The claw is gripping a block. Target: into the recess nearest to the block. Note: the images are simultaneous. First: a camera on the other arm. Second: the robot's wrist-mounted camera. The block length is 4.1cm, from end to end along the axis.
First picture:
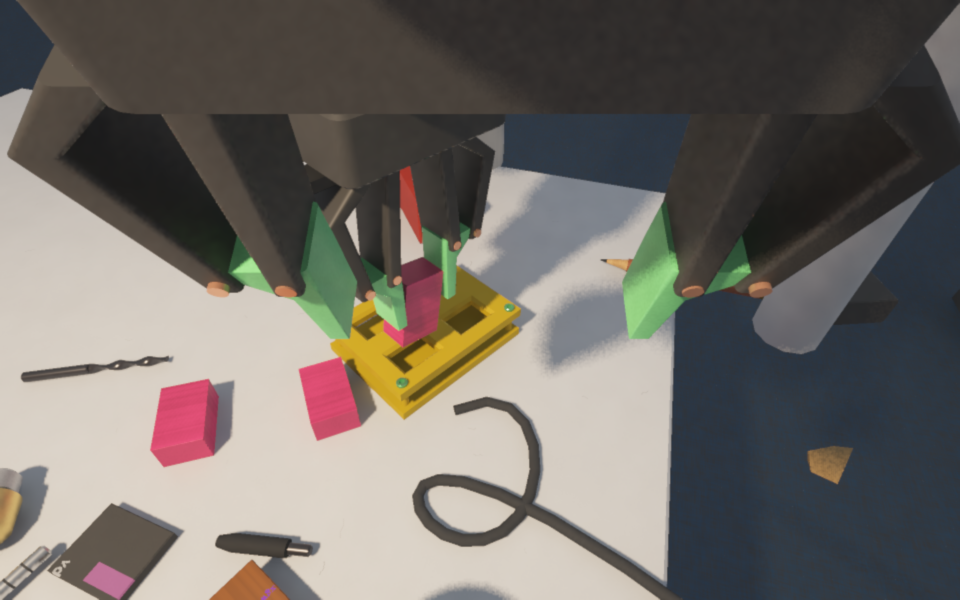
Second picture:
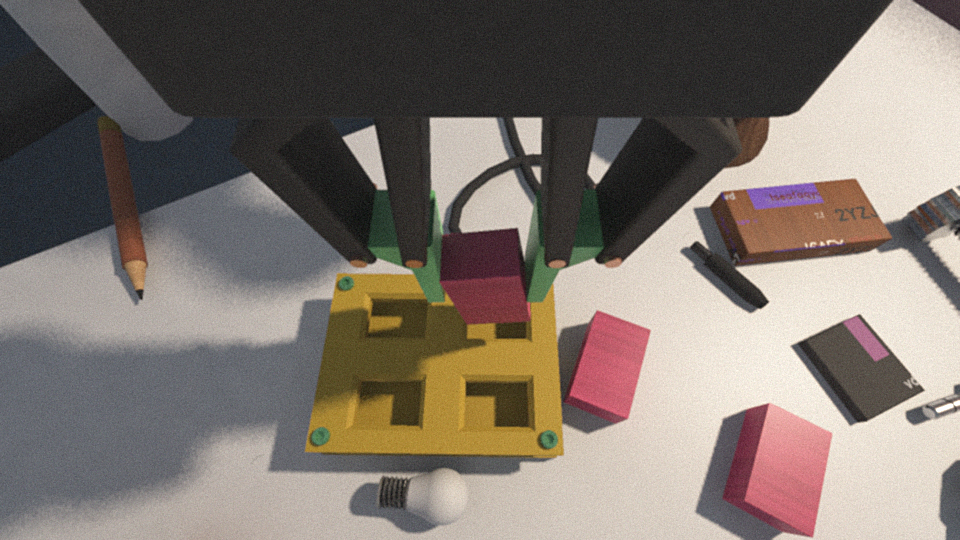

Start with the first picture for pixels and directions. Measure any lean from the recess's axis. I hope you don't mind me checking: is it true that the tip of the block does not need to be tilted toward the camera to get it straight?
Yes

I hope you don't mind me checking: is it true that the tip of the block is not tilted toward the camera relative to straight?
No

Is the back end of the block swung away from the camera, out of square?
Yes

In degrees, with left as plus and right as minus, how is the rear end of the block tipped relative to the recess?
-8°

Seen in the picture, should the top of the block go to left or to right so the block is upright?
left

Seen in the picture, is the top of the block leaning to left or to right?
right
